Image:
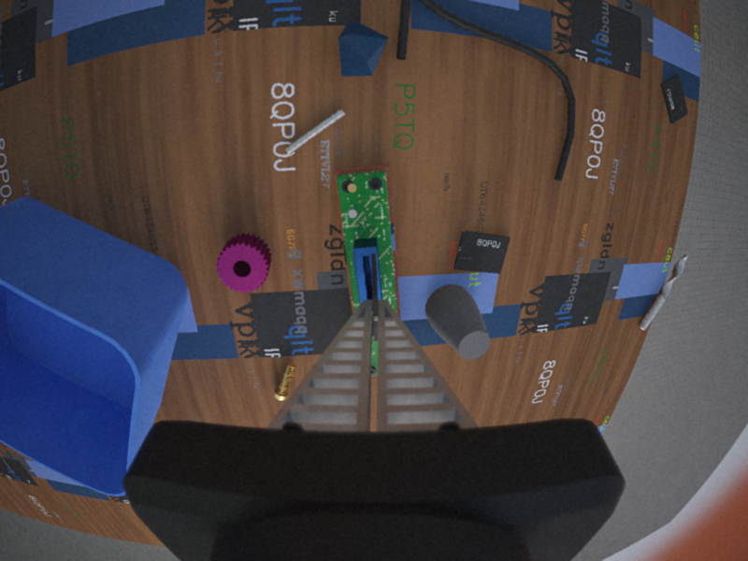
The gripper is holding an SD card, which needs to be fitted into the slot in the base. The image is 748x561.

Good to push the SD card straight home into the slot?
Not yet. Swing the SD card's tail end 2° left and 8° toward the camera, pivoting on its leading end. Turn it 4° counterclockwise, as seen from its tail end. Shift the SD card 2.8 mm left and 7.2 mm away from the camera. Then guide it straight in.
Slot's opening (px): [368, 279]
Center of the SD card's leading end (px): [373, 275]
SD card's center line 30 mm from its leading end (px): [375, 316]
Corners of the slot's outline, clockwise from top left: [362, 256], [368, 255], [373, 300], [367, 301]
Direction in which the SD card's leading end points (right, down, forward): [-0.03, -0.56, 0.83]
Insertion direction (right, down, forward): [0.01, -0.44, 0.90]
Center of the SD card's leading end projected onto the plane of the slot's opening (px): [374, 266]
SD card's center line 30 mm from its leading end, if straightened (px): [373, 307]
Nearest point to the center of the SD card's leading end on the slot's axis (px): [367, 288]
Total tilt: 9°
